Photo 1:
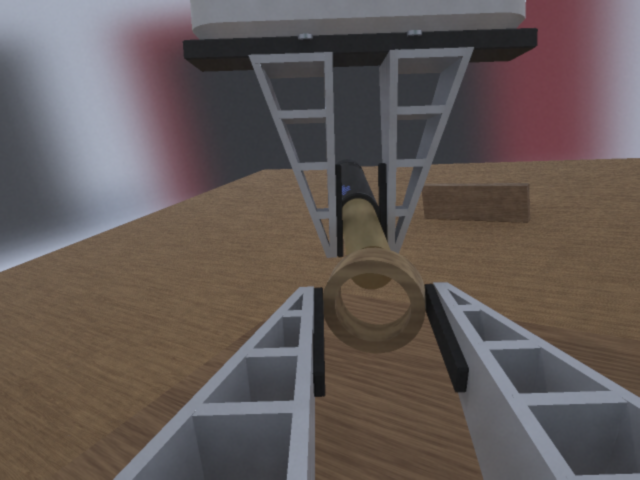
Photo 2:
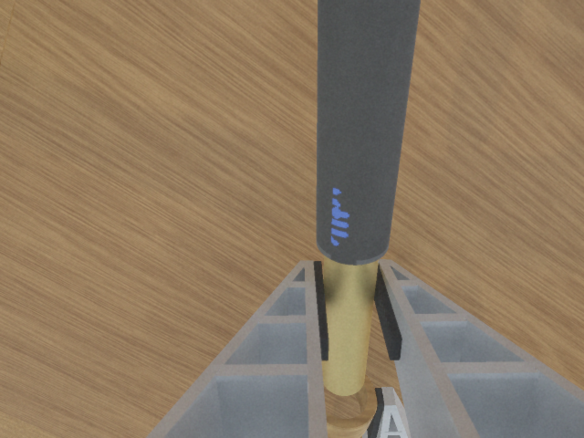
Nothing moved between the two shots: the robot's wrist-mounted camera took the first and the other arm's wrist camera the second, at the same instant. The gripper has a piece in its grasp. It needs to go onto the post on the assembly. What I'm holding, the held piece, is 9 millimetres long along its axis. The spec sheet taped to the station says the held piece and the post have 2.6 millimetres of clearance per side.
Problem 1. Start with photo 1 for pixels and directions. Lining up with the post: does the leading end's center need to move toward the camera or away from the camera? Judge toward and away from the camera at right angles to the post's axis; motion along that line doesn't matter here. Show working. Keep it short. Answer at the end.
Photo 1: leading end at (375, 292), post at (372, 268)
Photo 2: leading end at (340, 391), post at (342, 376)
Let g be the gap along the axis, d the offset away from photo 1's camera, and s the offset to the right in photo 1
s ≈ -0.7 mm
In photo 1 it looks 6.4 mm out along the axis: 0.4 g + 0.92 d + 0.01 s = 6.4
In photo 2 it looks 4.8 mm out along the axis: 0.57 g - 0.82 d + 0.07 s = 4.8
Solving: g = 11.4 mm, d = 2.0 mm
So: toward
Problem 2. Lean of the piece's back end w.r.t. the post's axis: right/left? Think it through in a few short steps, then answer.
Leading end at (375, 292)
10 mm back along its center line: (371, 310)
If it were straight, that would be at (380, 311)
The difference has a component of 8.4 px left
At about 4.17 px/mm, that's 8.4 / 4.17 = 2.0 mm
Its back end leans asin(2.0 / 10) = 12° that way, so its leading end points right
So: left
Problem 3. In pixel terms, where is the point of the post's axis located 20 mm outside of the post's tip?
(380, 300)
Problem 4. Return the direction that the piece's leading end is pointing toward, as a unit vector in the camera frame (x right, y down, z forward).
[0.20, -0.32, 0.93]
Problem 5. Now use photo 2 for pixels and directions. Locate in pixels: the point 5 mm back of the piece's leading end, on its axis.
(336, 400)
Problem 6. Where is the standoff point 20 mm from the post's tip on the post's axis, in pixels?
(340, 412)
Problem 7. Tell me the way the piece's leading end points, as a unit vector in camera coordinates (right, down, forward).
[0.18, -0.81, -0.56]
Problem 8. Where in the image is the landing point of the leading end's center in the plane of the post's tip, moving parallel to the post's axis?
(341, 370)
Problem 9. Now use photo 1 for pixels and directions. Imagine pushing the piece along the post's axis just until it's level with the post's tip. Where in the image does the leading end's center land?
(371, 275)
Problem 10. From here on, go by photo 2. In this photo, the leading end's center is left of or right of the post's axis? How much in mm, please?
left, 0.5 mm
